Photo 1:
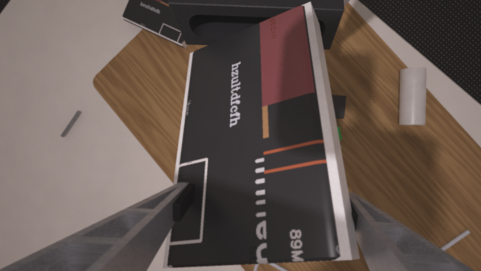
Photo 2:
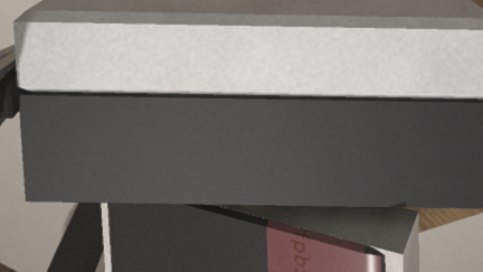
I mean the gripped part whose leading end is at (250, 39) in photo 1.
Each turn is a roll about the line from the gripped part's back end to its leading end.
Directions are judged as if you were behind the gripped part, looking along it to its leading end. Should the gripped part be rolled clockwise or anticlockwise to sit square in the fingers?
clockwise

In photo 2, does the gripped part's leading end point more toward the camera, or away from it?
toward
